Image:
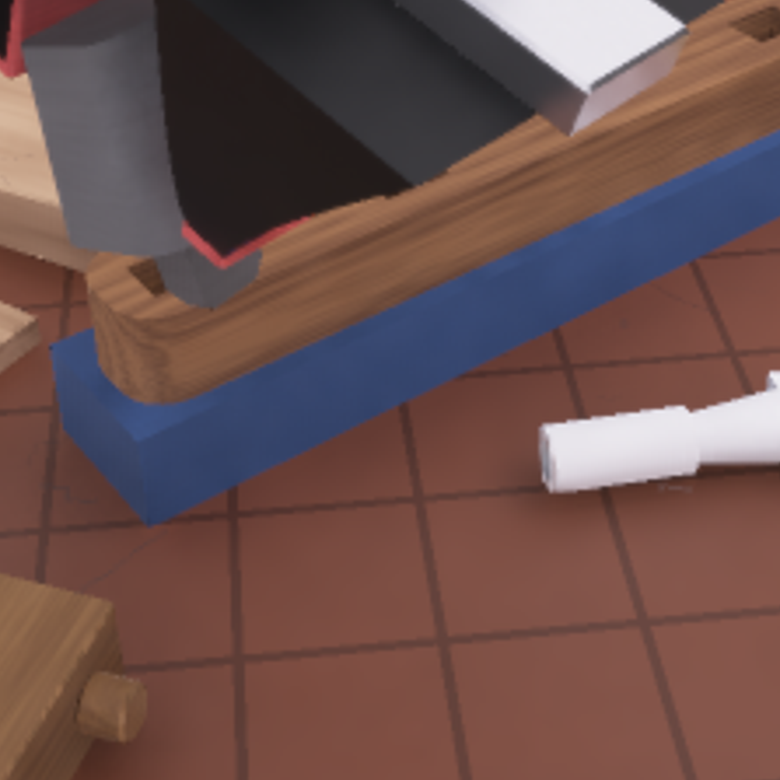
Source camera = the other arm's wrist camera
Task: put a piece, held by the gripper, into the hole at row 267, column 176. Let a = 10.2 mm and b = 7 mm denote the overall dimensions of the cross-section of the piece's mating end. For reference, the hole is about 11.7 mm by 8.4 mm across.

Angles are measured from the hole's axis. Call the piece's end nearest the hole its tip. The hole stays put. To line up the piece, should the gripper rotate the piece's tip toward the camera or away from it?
Rotate the tip 12.6° away from the camera.
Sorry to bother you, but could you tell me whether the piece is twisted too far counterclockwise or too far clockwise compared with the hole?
Counterclockwise
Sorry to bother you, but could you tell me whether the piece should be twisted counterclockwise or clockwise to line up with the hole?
Clockwise
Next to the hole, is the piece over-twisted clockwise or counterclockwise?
counterclockwise
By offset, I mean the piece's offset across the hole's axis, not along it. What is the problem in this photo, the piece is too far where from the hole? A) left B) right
B
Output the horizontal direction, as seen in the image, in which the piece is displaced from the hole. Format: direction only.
right
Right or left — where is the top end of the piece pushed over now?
It is pushed over to the left.
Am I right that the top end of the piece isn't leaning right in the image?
Yes
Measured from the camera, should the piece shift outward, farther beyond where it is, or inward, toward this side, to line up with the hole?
Outward
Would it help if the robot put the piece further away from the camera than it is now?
Yes
